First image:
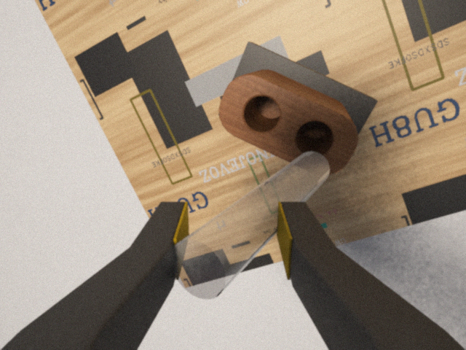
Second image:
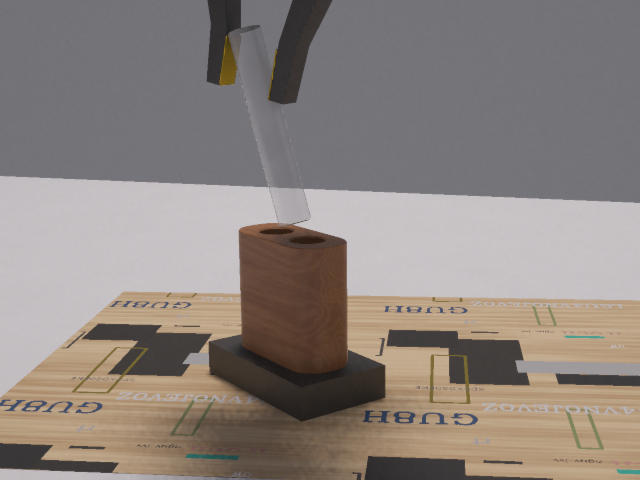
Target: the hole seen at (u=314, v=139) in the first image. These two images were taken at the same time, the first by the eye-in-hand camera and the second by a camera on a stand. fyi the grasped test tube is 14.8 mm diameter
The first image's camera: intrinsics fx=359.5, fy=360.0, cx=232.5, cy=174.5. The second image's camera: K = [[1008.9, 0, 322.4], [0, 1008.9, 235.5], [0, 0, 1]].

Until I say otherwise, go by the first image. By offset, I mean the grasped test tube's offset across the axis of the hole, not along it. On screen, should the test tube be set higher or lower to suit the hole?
higher

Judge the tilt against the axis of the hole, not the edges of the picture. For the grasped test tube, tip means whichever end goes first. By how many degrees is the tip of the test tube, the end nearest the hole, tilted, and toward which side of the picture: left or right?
16° to the right

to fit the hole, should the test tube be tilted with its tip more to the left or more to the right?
left

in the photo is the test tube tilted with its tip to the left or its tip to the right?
right
